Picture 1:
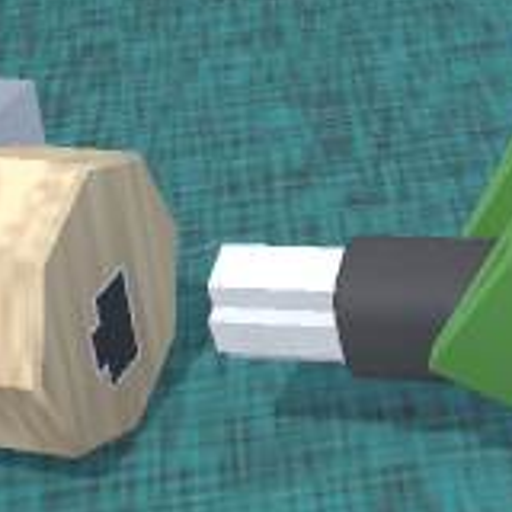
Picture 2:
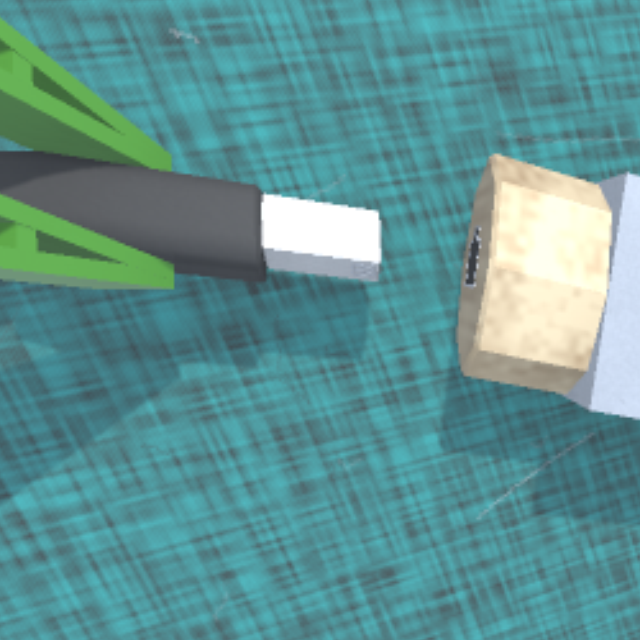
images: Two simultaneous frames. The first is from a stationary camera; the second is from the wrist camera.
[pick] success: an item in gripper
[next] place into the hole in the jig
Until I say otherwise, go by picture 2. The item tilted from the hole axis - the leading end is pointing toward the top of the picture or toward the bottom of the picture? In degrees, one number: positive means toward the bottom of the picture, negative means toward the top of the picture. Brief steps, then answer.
Leading end at (379, 251)
30 mm back along its center line: (135, 218)
If it were straight, that would be at (134, 193)
The difference has a component of 24.7 px toward the bottom of the picture
At about 7.33 px/mm, that's 24.7 / 7.33 = 3.4 mm
Its rear end leans asin(3.4 / 30) = 7° that way, so its leading end points toward the top of the picture
Answer: -7

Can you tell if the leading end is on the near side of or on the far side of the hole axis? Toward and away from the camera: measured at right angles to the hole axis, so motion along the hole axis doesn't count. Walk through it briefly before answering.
Picture 2: leading end at (379, 251), hole at (472, 263)
Picture 1: leading end at (224, 300), hole at (117, 327)
Let g be the gap along the axis, d the offset away from picture 2's camera, and s the offset downward in picture 2
s ≈ 1.6 mm
In picture 2 it looks 13.1 mm out along the axis: 0.99 g + 0.11 d = 13.1
In picture 1 it looks -4.3 mm across the axis (down is positive): 0.83 d - 0.56 s = -4.3
Solving: g = 13.7 mm, d = -4.1 mm
Answer: Near side

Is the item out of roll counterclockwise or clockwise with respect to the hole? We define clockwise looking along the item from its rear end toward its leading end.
Counterclockwise

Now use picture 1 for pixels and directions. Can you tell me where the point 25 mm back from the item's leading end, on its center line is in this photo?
(438, 309)

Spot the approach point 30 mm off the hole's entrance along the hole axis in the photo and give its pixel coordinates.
(356, 354)

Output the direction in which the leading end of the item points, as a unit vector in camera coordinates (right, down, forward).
[-0.96, 0.00, 0.28]

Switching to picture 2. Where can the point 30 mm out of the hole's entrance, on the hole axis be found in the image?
(256, 211)

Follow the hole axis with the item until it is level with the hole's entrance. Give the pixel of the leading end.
(474, 274)

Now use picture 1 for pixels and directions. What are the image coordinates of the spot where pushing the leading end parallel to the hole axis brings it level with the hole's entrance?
(118, 289)
